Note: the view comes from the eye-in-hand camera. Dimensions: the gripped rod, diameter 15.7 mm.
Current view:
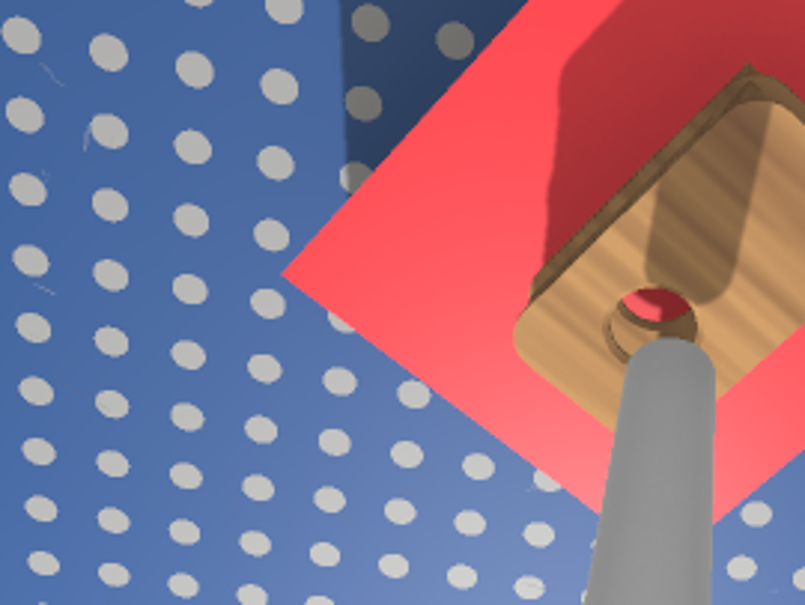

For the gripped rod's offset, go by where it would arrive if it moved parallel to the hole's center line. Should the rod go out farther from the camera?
No

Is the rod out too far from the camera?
Yes

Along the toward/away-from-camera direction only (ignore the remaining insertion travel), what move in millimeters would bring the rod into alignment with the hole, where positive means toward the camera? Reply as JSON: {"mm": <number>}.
{"mm": 2.9}

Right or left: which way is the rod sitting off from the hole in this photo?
right

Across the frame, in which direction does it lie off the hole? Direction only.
right

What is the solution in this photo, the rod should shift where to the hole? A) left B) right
A
